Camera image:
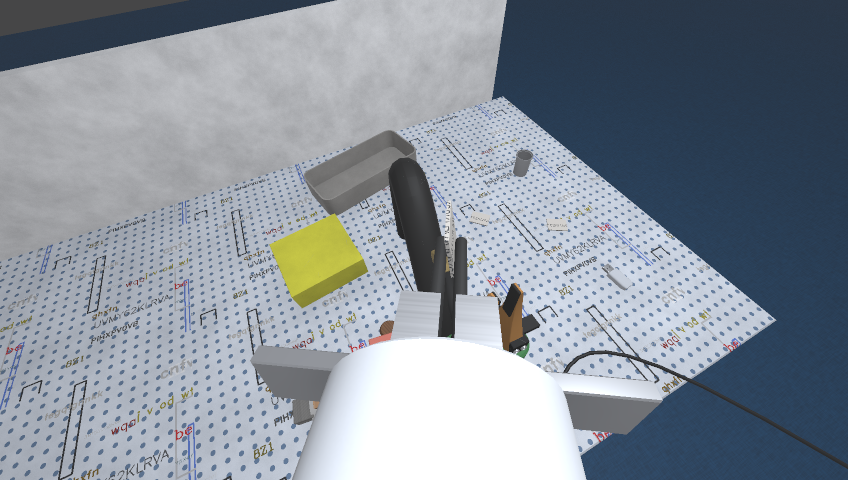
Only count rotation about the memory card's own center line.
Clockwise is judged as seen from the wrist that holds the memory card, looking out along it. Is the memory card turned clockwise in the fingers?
no

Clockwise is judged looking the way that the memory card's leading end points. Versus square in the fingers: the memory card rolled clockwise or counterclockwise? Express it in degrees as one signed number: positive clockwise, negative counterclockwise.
-9

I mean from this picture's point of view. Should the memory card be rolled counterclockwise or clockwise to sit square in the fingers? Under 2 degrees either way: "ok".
clockwise

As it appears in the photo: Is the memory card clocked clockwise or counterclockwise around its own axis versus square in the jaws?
counterclockwise

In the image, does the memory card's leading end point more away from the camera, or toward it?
away
